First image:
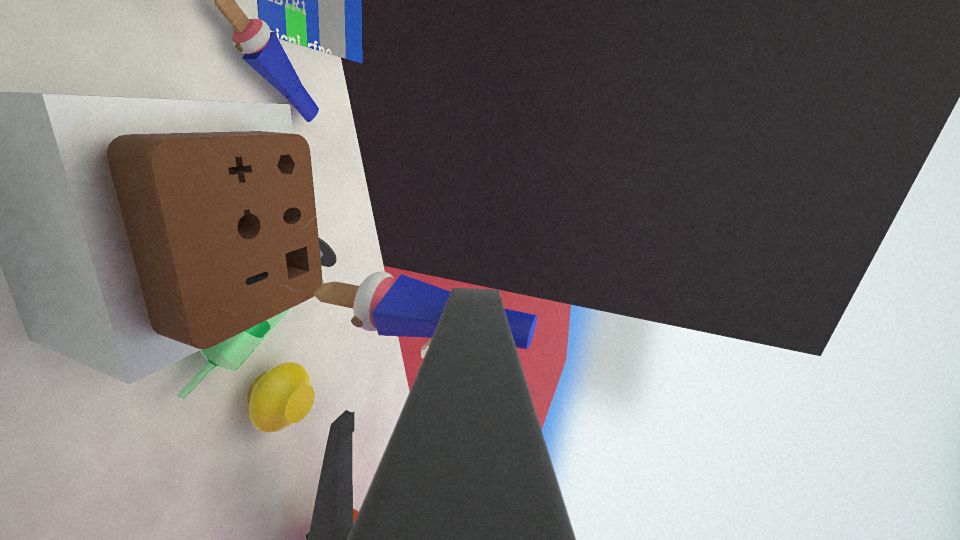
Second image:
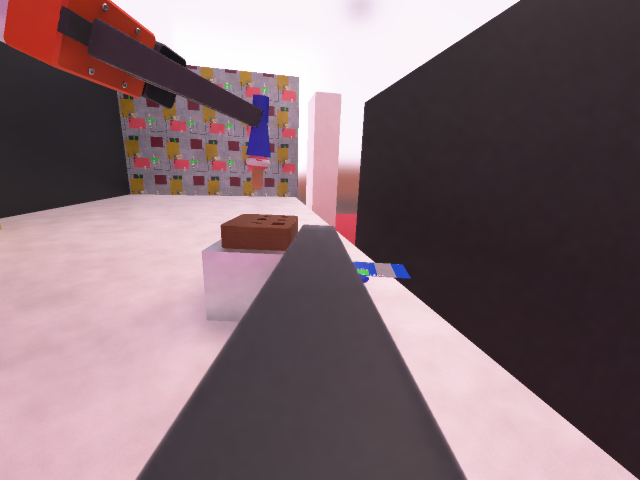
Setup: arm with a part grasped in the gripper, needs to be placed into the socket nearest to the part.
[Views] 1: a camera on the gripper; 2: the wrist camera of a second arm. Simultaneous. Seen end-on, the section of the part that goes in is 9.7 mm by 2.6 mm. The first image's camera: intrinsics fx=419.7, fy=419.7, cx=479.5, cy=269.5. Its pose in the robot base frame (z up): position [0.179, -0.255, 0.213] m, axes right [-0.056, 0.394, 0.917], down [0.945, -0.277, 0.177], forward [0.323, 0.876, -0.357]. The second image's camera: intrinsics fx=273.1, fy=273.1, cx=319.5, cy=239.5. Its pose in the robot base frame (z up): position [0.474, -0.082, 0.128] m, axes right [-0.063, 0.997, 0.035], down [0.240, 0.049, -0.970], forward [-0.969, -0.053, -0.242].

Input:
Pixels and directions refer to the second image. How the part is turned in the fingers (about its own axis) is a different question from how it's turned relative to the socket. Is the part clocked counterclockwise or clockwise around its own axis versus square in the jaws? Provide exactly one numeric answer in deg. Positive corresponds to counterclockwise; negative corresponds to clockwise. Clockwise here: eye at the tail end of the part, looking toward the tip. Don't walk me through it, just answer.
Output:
18.6
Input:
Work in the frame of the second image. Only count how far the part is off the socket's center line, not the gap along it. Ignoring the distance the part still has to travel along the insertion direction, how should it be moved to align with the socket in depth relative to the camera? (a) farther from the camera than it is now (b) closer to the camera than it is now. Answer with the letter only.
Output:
b
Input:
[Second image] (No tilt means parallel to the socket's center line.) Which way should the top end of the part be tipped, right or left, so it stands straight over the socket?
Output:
It should be tipped left.
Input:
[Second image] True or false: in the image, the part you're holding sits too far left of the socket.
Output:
False
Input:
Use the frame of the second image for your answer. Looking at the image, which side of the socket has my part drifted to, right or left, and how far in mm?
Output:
Right, 1 mm
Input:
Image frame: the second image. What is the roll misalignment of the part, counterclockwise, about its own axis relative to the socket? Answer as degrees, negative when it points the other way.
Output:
18.6
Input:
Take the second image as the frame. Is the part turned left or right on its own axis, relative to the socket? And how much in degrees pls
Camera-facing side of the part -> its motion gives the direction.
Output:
18.6 degrees right
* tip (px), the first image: [319, 289]
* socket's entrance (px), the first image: [257, 278]
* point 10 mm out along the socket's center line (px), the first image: [277, 283]
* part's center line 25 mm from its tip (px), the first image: [382, 302]
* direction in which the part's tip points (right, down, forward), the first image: [-0.94, -0.15, 0.30]
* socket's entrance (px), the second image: [256, 222]
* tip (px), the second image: [256, 189]
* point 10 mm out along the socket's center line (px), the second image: [256, 211]
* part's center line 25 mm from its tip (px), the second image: [258, 160]
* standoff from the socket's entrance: 29 mm
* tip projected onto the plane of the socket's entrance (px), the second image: [257, 222]
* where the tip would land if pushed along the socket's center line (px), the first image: [257, 274]
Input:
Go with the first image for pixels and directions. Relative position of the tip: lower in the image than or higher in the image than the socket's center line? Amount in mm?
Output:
1 mm higher
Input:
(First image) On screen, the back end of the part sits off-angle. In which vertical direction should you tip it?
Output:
Down
